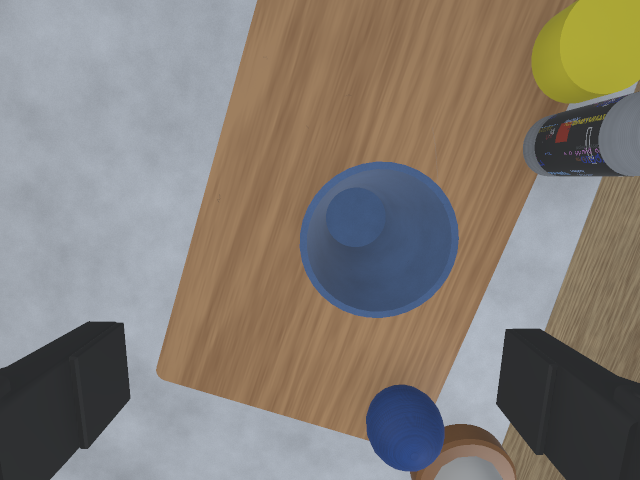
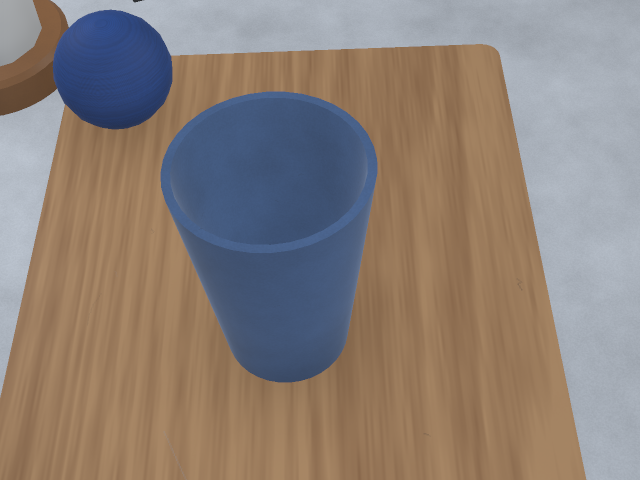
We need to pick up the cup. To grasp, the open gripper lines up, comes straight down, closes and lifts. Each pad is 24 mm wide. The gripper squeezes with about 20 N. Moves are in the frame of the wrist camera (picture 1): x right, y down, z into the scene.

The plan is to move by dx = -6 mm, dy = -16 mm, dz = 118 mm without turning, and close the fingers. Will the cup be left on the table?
Yes.

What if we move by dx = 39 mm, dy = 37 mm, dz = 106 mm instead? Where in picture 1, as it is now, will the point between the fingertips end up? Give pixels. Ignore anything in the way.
[382, 360]

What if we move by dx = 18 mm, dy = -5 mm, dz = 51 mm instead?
[357, 309]

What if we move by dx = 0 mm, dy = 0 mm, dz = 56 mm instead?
[316, 318]
